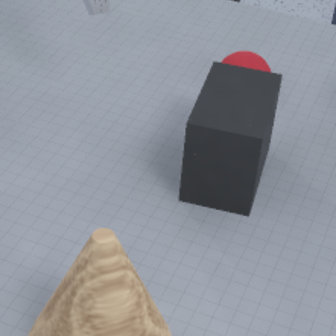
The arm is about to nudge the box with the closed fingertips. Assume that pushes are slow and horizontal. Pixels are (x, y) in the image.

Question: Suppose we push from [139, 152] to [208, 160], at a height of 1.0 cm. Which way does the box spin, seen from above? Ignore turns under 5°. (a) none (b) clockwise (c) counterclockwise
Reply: a

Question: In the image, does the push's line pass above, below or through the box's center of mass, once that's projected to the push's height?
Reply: Through it

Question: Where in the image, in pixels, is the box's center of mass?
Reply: [231, 137]

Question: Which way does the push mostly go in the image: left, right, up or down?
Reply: right
